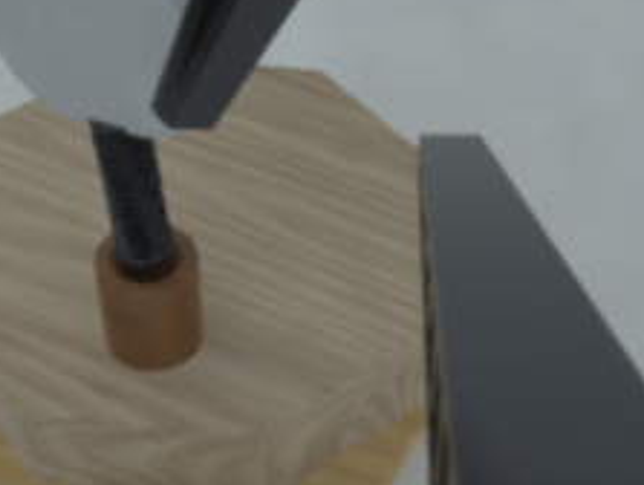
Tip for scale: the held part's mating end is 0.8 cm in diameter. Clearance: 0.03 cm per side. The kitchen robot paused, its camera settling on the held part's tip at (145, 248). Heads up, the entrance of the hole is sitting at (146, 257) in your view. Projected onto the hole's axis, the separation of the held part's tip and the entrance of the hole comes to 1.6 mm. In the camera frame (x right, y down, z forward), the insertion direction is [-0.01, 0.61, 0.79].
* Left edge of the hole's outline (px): (114, 260)
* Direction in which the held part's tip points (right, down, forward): [0.08, 0.71, 0.70]
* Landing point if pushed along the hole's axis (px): (146, 256)
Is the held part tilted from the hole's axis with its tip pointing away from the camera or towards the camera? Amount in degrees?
8 deg towards
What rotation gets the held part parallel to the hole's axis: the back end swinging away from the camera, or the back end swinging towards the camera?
Towards
